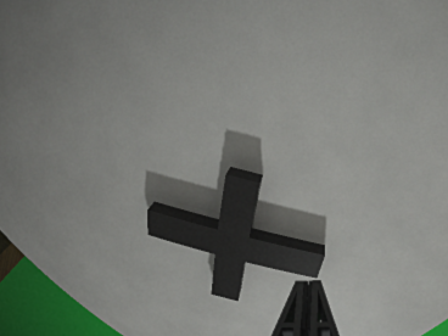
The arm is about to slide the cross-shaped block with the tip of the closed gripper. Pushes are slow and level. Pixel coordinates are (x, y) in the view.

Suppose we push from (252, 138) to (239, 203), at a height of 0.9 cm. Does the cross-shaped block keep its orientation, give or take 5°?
Yes
